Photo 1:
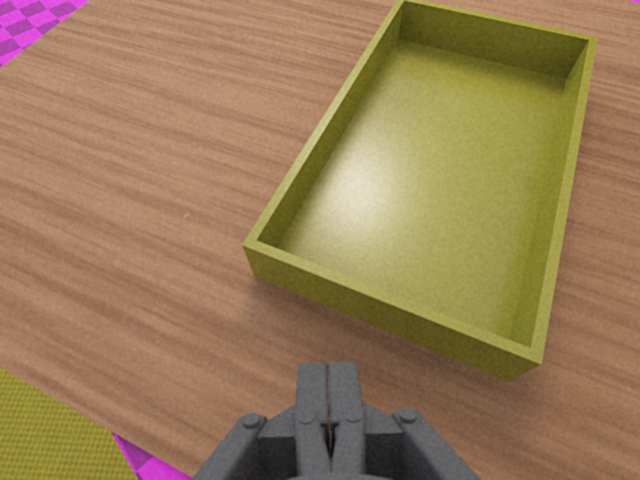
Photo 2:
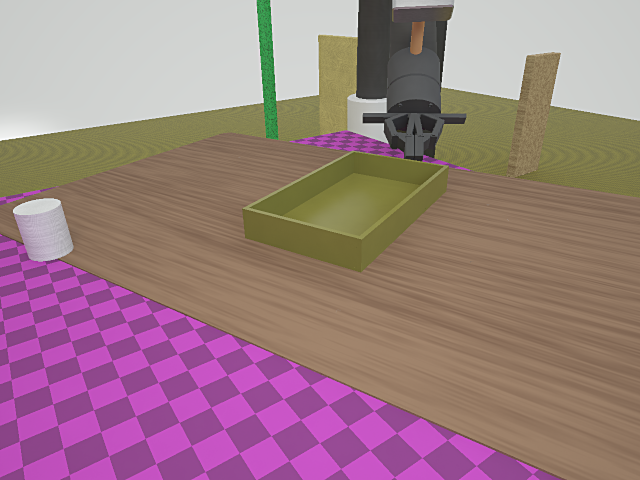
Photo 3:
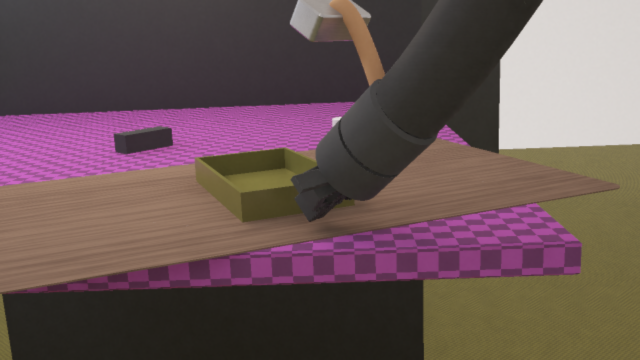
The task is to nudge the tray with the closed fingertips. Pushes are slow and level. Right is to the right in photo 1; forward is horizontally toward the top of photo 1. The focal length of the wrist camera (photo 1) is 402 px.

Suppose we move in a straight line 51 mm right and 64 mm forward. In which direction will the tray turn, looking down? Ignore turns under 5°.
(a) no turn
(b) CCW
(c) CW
b

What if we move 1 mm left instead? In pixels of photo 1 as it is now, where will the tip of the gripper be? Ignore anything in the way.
(326, 393)

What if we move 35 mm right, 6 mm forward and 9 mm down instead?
(420, 379)
